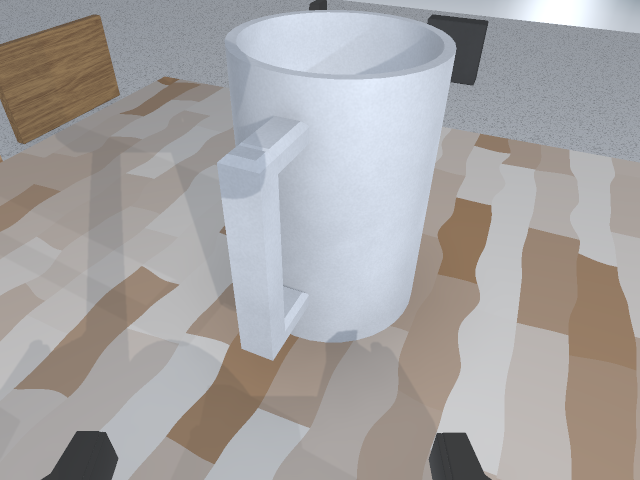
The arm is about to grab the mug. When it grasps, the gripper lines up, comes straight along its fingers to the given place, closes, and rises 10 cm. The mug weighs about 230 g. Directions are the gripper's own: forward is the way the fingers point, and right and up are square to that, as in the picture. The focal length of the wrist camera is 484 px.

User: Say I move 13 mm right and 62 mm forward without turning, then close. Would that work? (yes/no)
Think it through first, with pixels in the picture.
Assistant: Open fingertips: (207, 281) and (437, 283)
Their height above the table: 30 mm
Way in: clear.
The fingers overlap it by 27 mm from their tips.
Width at the pads: 28 mm
Once gripped, the pads press on it head-on.
Weight: about 230 g
Center of mass: (327, 201)
The pads can hold that.
Answer: yes

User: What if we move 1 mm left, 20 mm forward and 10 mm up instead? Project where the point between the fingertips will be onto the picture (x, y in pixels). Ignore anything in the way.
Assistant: (273, 356)

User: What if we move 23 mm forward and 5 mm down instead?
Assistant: (279, 381)

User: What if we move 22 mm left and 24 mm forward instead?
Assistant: (206, 367)
